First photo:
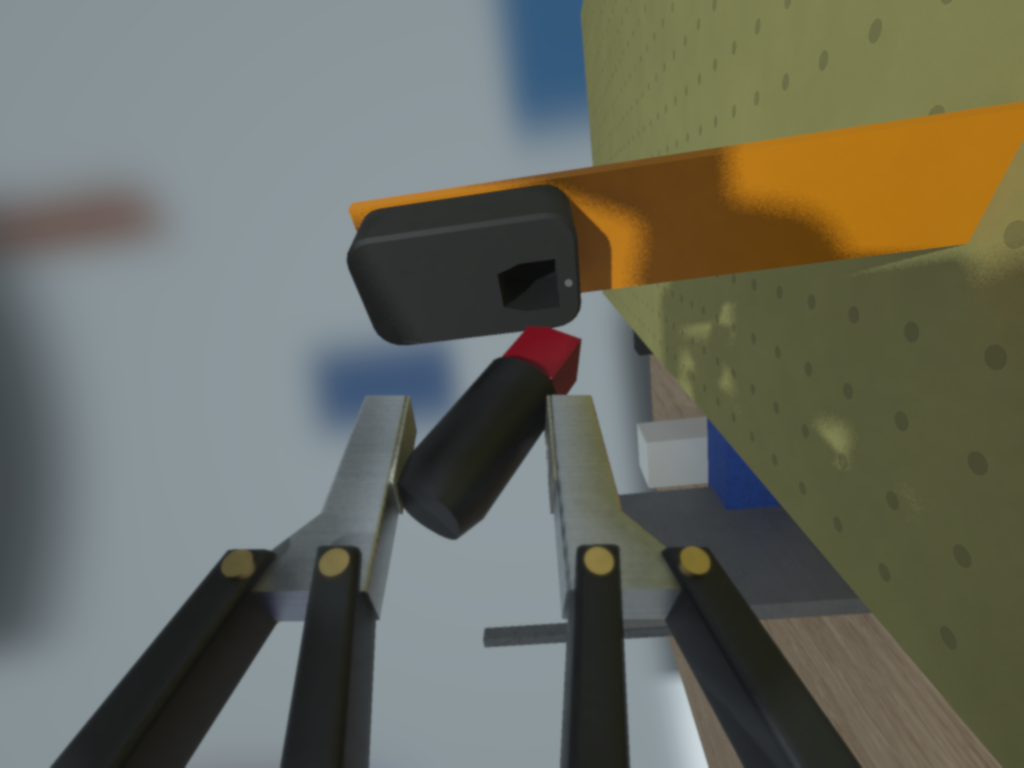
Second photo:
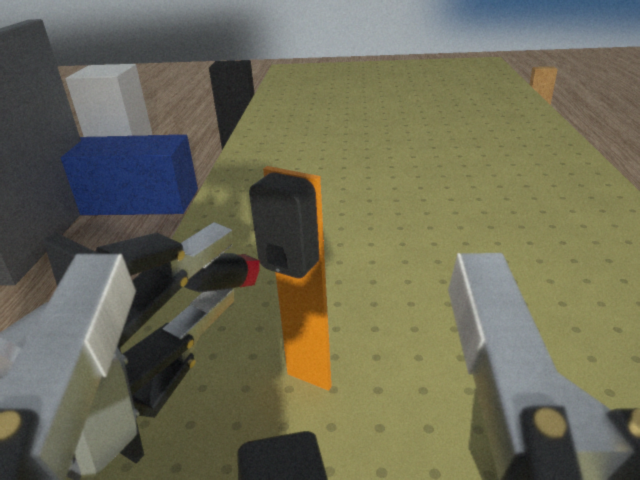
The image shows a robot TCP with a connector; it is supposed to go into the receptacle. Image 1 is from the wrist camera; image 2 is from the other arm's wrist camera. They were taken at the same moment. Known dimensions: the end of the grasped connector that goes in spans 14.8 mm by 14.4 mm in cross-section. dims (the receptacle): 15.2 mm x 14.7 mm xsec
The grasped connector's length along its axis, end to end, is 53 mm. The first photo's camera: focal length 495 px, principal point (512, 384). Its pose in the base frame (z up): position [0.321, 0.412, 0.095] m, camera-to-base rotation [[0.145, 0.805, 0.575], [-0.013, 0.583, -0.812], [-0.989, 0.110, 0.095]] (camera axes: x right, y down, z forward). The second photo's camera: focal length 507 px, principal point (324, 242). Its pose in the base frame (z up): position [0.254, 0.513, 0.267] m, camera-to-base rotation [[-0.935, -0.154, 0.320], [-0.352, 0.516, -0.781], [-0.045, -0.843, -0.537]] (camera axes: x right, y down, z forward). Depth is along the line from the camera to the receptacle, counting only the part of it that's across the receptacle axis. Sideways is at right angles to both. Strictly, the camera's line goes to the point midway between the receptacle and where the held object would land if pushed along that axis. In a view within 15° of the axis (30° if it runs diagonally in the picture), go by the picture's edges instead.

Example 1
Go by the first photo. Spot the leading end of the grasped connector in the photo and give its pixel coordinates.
(553, 350)

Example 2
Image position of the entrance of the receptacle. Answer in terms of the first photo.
(529, 287)

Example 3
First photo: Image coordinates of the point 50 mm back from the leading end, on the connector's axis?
(437, 498)

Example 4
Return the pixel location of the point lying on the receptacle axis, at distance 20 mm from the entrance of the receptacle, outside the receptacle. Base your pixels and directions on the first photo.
(531, 334)

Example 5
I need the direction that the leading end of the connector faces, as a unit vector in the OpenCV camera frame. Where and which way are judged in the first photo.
[0.51, -0.62, 0.60]

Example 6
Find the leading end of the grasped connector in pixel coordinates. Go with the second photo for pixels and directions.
(248, 268)

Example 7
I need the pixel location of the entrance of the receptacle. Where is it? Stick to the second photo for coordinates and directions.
(276, 255)

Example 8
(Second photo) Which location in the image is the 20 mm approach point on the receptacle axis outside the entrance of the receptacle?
(256, 273)

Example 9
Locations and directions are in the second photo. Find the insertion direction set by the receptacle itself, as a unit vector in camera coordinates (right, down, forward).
[0.48, -0.49, 0.73]

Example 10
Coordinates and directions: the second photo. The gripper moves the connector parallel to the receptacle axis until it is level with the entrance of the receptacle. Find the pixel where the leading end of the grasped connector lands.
(261, 257)

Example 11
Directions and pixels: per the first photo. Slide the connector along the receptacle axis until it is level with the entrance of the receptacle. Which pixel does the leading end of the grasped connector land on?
(550, 319)

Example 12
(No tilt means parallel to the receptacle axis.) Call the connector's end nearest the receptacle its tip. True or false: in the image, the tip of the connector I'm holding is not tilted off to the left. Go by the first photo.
True

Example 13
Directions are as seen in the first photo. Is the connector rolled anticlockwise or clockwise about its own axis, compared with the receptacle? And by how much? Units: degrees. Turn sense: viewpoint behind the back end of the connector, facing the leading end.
Clockwise, 9 degrees

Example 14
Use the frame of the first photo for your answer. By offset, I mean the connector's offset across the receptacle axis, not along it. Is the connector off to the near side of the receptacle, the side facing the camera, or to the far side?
far

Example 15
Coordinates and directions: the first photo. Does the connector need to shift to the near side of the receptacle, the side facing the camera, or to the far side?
near

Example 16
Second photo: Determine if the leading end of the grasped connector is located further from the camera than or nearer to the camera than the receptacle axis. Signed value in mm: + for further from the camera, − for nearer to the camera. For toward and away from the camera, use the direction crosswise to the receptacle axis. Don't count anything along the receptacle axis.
10.9

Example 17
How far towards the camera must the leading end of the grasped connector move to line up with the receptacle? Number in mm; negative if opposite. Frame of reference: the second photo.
10.9
